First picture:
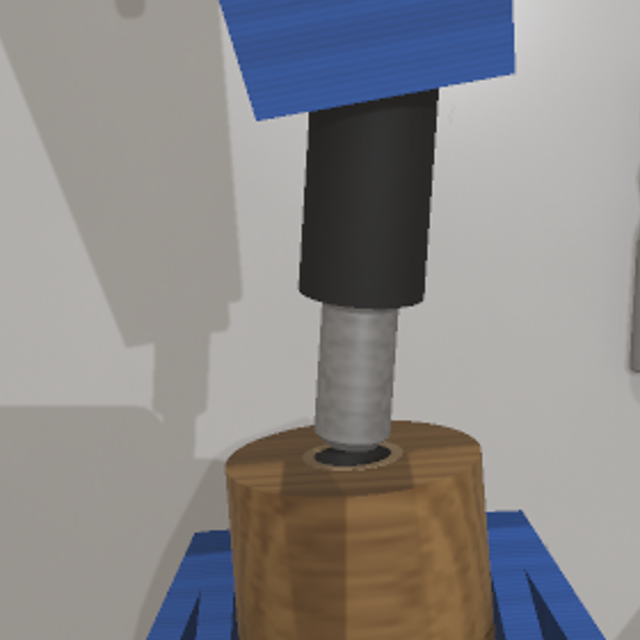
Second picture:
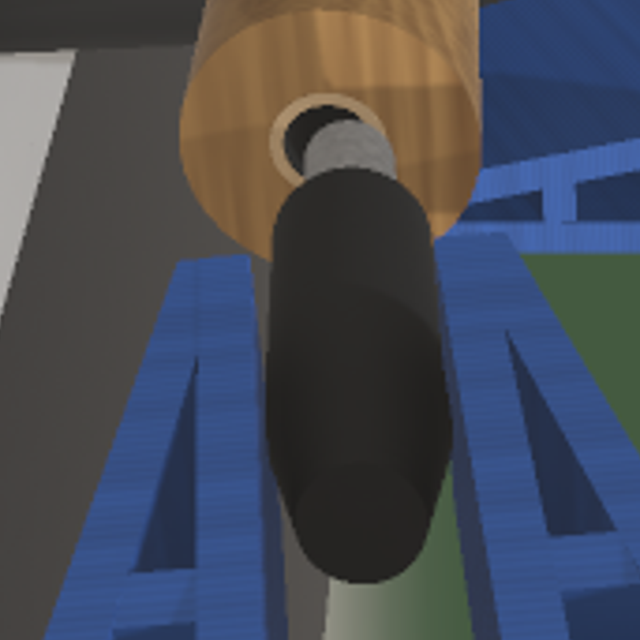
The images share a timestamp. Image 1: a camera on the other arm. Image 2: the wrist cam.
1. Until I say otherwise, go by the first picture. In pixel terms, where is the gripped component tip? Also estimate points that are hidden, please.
(351, 442)
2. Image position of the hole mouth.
(352, 454)
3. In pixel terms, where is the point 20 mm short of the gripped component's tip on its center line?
(369, 168)
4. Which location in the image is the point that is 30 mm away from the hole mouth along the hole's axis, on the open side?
(321, 46)
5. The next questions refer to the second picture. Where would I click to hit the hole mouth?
(328, 145)
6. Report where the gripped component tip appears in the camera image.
(349, 157)
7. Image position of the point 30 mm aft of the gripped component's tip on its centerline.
(358, 435)
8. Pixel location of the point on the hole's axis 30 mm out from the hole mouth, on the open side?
(293, 492)
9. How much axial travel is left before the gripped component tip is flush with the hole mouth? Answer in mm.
1.3 mm
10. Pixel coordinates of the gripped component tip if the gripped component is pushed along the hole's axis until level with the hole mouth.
(350, 145)
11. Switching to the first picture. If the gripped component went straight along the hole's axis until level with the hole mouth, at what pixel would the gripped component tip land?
(352, 460)
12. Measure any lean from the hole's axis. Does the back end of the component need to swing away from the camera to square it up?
Yes
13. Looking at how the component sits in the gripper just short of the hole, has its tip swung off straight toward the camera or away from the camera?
Its tip has swung 4° away from the camera.
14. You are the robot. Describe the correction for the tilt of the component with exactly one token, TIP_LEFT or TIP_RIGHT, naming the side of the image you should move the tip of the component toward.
TIP_RIGHT
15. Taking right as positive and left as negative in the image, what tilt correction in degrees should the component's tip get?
8°
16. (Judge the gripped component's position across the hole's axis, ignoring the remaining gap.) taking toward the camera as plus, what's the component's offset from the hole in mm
+1.3 mm
